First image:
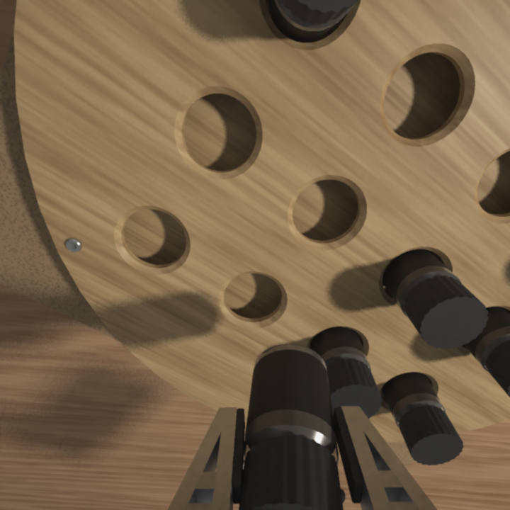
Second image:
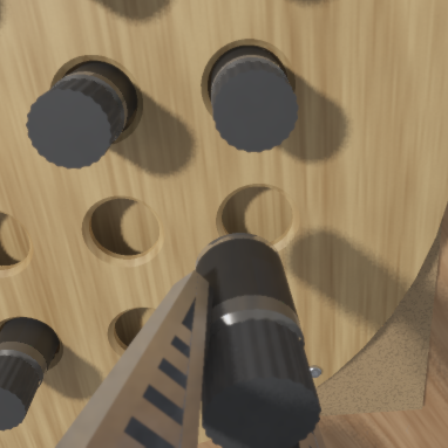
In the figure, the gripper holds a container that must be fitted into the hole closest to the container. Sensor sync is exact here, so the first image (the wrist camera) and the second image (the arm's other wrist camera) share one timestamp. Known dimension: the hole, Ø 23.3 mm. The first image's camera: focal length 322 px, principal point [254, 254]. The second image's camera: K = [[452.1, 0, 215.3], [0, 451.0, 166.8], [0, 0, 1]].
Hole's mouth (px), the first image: [252, 301]
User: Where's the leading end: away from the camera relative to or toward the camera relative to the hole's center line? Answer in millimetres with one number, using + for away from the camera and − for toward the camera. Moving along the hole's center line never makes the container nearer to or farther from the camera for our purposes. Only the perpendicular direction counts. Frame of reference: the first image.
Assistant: -0.4
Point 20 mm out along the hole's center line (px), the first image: [252, 335]
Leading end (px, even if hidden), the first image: [289, 366]
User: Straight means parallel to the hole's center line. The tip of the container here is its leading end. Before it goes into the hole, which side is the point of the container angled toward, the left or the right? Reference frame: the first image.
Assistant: It's angled toward the right.
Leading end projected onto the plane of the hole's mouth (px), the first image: [281, 299]
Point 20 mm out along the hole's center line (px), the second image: [263, 256]
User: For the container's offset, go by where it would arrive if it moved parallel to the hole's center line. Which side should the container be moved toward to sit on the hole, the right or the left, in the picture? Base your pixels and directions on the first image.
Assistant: left
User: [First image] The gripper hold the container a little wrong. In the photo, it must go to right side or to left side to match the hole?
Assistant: Left side
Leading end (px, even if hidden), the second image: [237, 263]
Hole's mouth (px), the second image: [257, 221]
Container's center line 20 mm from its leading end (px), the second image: [247, 325]
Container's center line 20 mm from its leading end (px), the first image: [290, 430]
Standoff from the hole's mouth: 34.6 mm
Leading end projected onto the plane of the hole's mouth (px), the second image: [232, 199]
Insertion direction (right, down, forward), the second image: [0.00, -0.39, 0.92]
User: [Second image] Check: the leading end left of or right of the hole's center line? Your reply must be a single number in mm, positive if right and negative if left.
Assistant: -7.0
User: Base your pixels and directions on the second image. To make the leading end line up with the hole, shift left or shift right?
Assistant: Right
